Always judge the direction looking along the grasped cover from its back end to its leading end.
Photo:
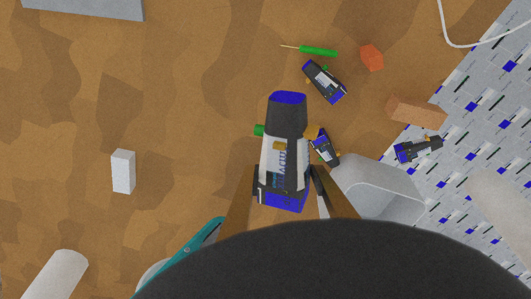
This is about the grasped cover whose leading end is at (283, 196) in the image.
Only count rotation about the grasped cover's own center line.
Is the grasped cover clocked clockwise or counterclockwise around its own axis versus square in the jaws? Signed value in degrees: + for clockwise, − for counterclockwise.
+20
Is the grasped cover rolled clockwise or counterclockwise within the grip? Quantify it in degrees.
Clockwise, 20°
